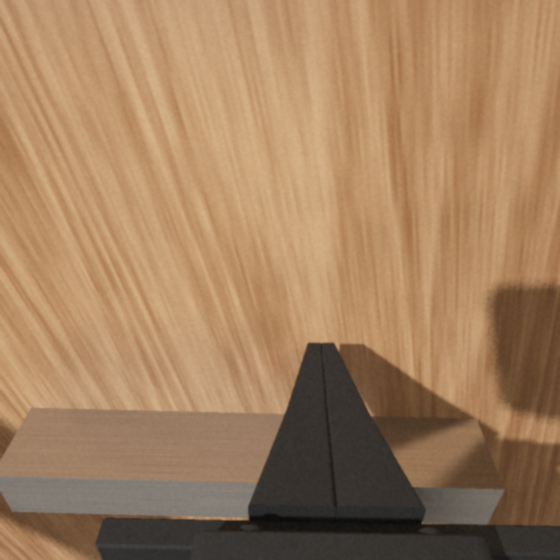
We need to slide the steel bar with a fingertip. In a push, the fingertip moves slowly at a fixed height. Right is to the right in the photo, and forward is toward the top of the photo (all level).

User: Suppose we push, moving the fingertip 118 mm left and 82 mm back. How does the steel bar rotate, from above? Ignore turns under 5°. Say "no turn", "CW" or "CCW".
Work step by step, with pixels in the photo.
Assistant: The push goes from (320, 351) to (26, 493).
In the photo, it goes mostly left.
The center of mass is at (250, 463).
The push's line passes above the center of mass.
Pushing left, above the center of mass, turns it counterclockwise.
Answer: CCW
